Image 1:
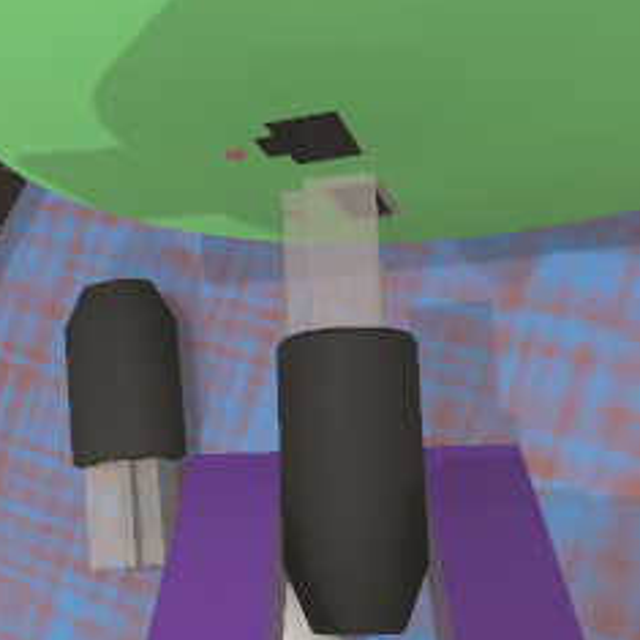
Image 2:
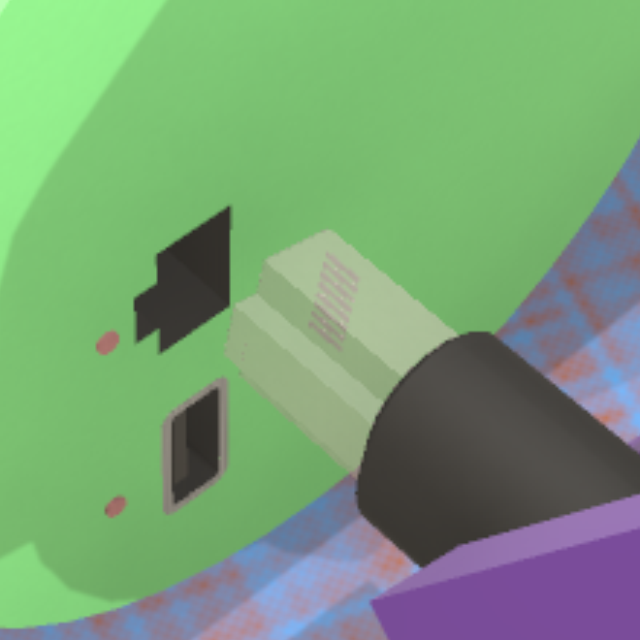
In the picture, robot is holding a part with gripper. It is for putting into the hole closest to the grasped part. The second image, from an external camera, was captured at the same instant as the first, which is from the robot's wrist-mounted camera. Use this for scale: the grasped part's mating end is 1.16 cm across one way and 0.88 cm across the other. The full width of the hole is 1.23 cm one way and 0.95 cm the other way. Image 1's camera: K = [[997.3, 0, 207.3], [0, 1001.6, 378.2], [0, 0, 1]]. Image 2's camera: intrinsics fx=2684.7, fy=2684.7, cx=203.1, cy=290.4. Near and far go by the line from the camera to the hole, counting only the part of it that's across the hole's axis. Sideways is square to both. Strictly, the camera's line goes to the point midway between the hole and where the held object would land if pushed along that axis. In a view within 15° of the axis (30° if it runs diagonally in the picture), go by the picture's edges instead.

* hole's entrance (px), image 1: (315, 139)
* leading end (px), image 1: (339, 194)
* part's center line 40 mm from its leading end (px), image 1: (357, 613)
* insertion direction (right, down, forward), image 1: [-0.03, -0.99, 0.15]
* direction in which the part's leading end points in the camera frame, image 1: [-0.02, -0.98, 0.17]
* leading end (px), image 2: (281, 300)
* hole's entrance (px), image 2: (194, 281)
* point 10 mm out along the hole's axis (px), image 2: (283, 361)
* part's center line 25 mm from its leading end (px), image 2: (523, 507)
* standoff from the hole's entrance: 6.8 mm
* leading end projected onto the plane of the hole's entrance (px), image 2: (220, 246)
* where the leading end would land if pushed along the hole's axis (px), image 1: (336, 128)
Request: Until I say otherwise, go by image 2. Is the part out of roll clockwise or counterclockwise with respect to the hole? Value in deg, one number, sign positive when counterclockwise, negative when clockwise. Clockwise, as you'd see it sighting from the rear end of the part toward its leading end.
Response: -13
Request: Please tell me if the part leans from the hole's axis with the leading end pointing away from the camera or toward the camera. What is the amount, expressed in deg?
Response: away, 1°
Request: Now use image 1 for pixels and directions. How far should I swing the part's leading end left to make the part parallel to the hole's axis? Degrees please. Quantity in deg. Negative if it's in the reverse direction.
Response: 0
